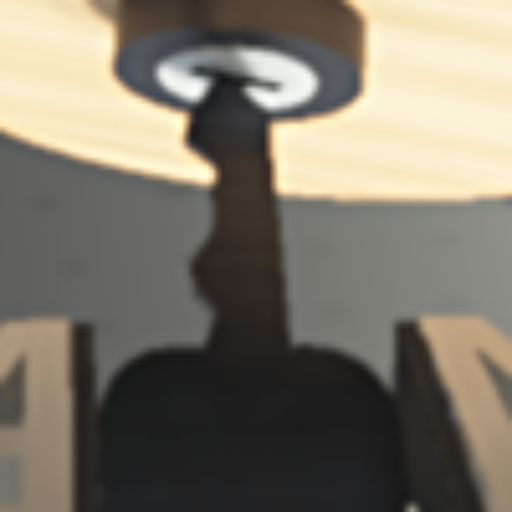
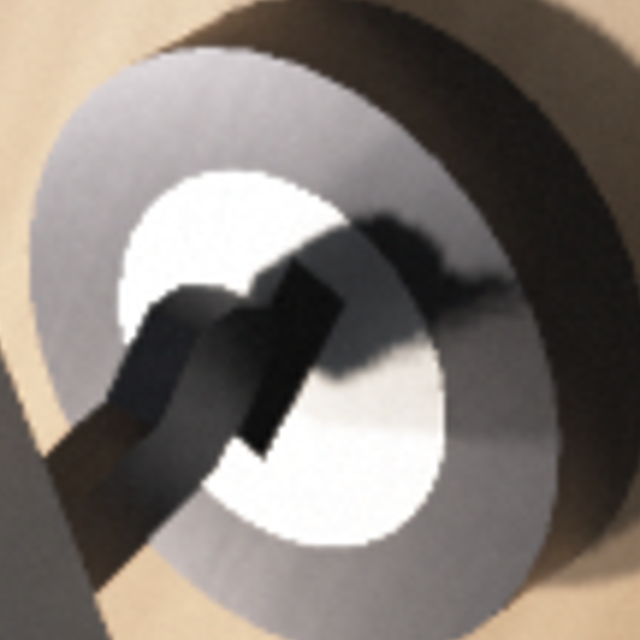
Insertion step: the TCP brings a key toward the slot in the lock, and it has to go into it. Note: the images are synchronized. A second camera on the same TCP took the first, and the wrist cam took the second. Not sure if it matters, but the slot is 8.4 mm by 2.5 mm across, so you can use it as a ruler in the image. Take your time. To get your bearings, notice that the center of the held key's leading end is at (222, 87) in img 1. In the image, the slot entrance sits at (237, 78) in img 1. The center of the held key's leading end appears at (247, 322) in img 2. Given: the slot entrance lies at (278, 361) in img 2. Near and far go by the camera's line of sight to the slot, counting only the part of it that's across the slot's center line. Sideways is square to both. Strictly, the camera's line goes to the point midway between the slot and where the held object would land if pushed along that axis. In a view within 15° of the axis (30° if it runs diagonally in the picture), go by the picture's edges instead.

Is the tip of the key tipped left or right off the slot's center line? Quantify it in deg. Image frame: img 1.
Left, 7°
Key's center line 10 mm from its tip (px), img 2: (89, 483)
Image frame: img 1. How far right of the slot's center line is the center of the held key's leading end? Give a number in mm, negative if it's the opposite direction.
-1.2
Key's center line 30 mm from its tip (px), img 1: (246, 423)
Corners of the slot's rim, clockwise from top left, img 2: (293, 254), (348, 301), (265, 464), (213, 418)
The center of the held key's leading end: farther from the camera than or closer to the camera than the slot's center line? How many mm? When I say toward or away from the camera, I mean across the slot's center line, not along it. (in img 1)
Farther, 1.2 mm
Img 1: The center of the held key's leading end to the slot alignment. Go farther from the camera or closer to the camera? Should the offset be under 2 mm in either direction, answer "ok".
ok
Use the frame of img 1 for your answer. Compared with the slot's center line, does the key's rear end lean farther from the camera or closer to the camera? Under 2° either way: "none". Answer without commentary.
Closer
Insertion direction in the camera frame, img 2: [0.70, -0.41, 0.58]
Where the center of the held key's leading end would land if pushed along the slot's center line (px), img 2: (255, 318)
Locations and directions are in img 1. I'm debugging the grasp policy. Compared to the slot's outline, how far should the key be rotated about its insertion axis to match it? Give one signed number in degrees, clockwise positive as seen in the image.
14°
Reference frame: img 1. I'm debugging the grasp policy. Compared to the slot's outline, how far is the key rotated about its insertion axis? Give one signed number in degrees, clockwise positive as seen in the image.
-14°
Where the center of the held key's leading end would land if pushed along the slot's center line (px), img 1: (223, 82)
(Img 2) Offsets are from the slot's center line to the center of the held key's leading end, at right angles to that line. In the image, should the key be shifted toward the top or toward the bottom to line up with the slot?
Toward the bottom
